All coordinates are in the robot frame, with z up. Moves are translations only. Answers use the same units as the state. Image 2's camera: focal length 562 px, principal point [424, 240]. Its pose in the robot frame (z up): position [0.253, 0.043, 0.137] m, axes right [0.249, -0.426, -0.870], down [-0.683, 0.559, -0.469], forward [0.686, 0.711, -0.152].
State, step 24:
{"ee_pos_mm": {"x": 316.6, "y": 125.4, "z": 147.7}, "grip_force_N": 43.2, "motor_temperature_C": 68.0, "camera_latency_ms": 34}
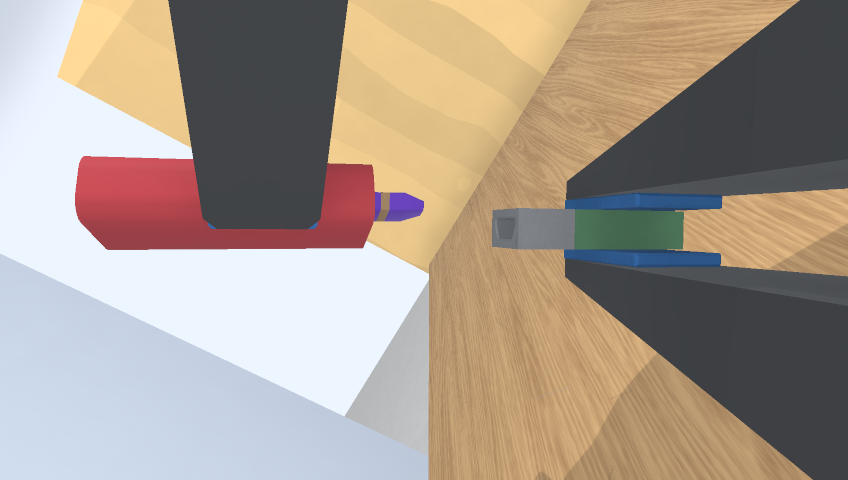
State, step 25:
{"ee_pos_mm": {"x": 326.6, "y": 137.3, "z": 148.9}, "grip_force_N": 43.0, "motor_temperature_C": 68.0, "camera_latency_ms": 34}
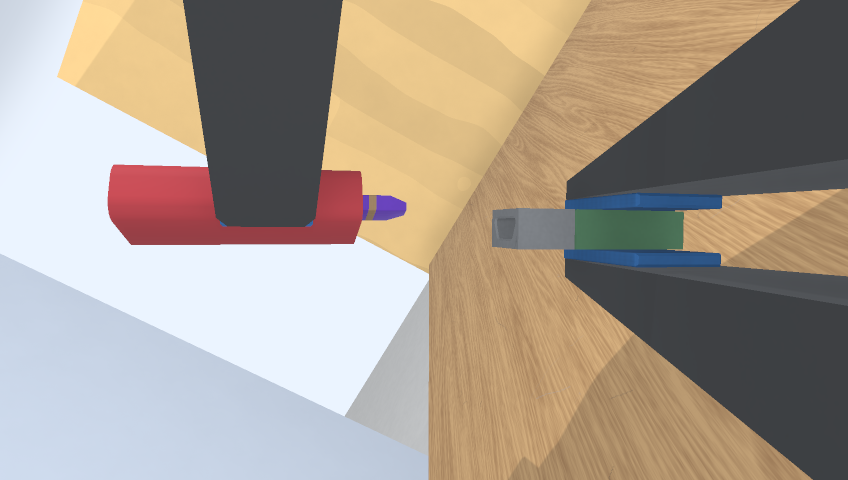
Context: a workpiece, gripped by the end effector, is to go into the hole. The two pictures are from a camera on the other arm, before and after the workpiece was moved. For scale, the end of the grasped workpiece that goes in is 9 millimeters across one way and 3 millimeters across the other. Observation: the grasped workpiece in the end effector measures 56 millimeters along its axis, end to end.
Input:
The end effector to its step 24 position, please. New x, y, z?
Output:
{"x": 316.6, "y": 125.4, "z": 147.7}
